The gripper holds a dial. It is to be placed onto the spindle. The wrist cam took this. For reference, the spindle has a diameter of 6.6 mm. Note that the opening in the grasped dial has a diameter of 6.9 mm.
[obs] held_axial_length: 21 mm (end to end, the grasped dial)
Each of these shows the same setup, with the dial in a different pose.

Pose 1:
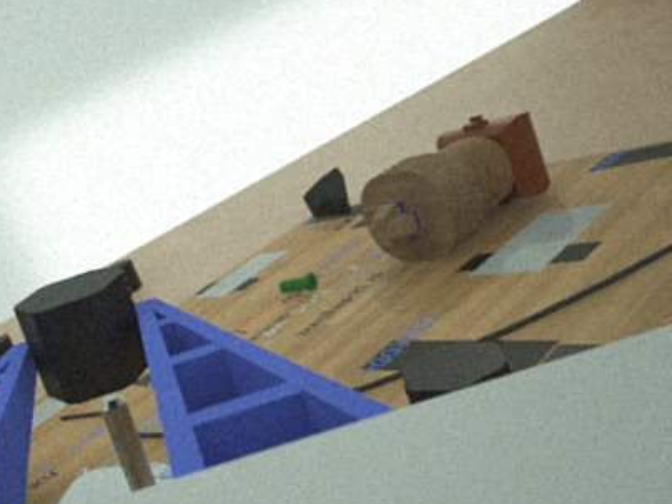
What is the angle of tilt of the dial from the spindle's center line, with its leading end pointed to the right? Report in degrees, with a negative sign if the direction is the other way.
0
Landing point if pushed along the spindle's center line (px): (113, 411)

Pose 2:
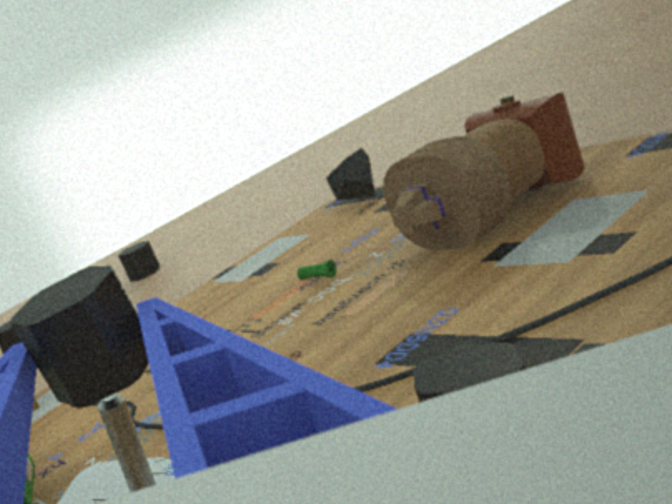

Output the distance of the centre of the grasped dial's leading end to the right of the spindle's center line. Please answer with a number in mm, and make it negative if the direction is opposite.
1.4

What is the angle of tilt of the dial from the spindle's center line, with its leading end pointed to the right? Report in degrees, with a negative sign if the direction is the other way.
9
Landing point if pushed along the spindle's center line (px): (117, 401)
